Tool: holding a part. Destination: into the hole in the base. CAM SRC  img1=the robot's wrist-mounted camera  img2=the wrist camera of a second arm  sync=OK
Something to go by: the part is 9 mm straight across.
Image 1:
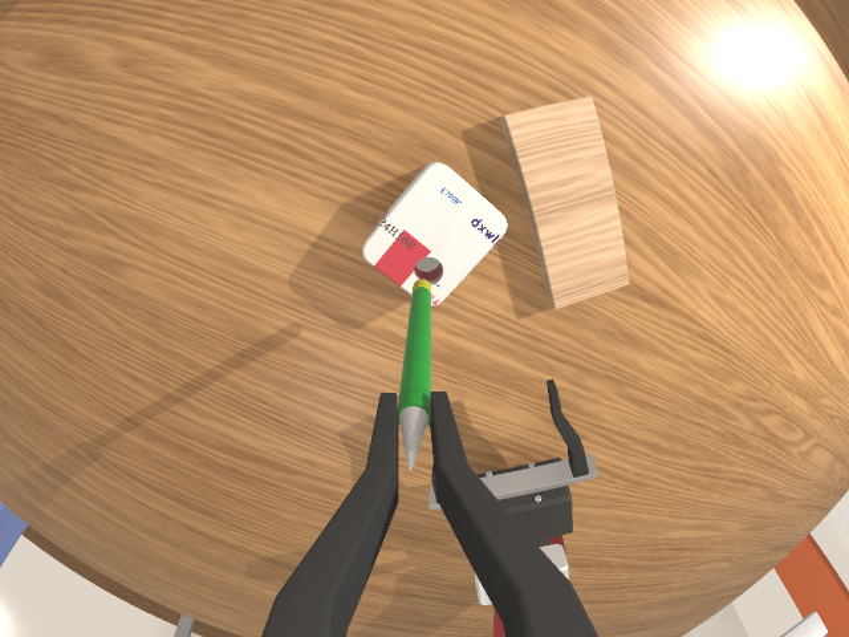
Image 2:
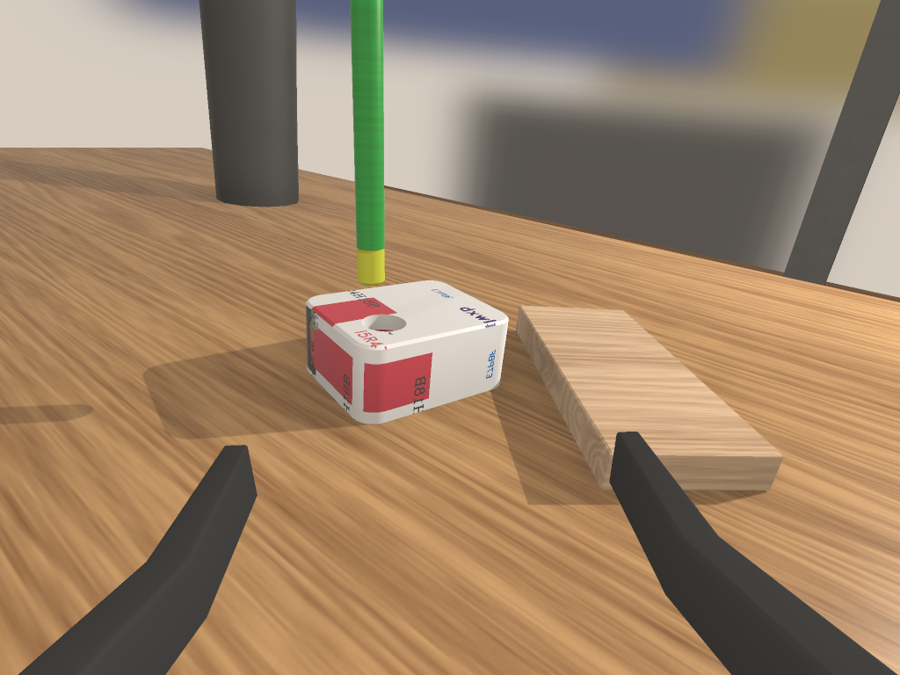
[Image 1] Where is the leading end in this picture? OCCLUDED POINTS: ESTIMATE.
(422, 287)
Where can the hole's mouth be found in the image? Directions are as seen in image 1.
(428, 271)
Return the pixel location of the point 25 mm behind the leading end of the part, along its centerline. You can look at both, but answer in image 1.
(420, 306)
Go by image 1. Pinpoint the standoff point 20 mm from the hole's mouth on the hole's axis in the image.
(430, 283)
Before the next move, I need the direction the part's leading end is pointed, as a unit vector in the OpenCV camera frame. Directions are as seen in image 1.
[0.02, -0.41, 0.91]
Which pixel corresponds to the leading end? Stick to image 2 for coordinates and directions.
(371, 282)
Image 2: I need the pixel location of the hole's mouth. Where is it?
(384, 322)
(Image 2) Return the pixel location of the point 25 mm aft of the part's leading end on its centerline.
(369, 206)
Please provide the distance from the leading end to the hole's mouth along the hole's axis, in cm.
1.5
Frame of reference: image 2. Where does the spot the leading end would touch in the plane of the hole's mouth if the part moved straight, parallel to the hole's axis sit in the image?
(370, 324)
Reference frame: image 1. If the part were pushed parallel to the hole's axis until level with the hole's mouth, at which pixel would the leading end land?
(421, 277)
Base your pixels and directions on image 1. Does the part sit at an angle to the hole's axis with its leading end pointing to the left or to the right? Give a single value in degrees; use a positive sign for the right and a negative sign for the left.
3
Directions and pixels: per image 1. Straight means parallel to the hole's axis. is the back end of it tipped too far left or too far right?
left
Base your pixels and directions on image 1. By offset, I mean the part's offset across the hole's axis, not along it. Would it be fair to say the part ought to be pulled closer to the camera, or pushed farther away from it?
pulled
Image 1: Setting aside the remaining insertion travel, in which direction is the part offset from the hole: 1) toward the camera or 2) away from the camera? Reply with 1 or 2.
2
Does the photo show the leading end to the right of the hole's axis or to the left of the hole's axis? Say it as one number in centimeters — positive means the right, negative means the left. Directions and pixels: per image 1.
-0.4
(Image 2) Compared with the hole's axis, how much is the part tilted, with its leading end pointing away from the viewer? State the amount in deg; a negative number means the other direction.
-1
